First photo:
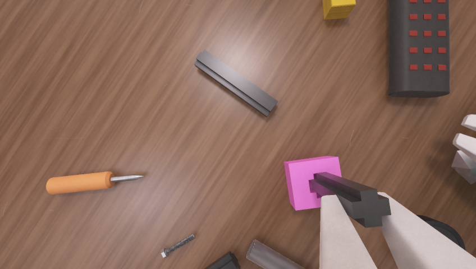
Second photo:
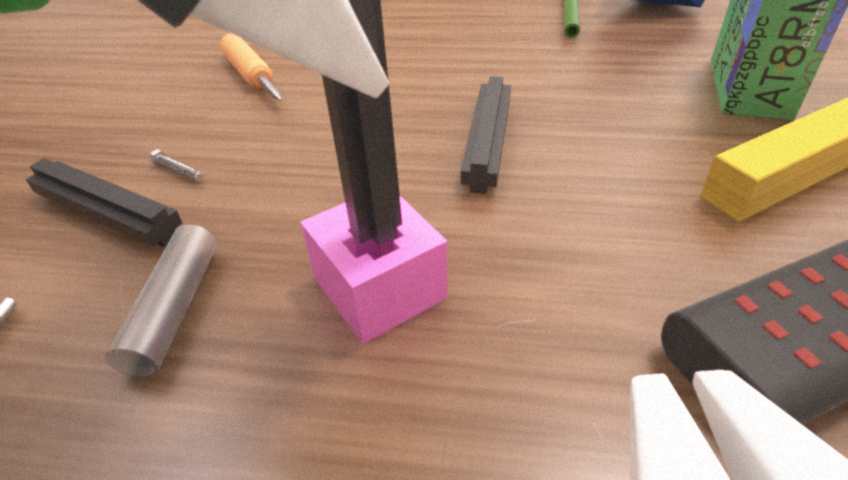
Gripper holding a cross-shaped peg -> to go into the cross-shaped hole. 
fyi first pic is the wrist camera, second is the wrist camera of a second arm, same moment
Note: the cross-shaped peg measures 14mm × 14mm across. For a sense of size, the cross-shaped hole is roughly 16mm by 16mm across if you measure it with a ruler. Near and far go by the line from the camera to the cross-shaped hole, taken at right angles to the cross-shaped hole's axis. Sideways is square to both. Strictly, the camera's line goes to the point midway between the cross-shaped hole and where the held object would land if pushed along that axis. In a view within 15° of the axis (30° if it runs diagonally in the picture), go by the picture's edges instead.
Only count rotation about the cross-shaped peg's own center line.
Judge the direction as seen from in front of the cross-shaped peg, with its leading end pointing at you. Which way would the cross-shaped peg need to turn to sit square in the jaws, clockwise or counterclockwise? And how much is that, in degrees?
counterclockwise, 2.7 degrees
